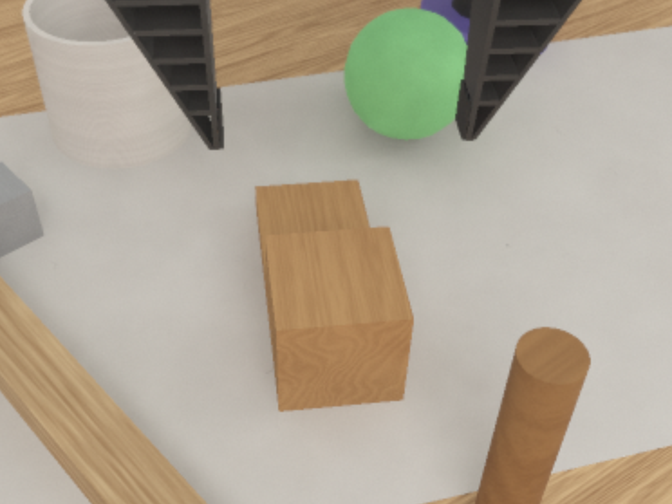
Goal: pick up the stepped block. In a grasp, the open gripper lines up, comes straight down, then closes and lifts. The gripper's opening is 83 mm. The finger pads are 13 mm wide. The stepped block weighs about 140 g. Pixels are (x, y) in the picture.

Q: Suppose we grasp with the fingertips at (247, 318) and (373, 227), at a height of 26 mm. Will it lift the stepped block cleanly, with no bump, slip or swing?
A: No.
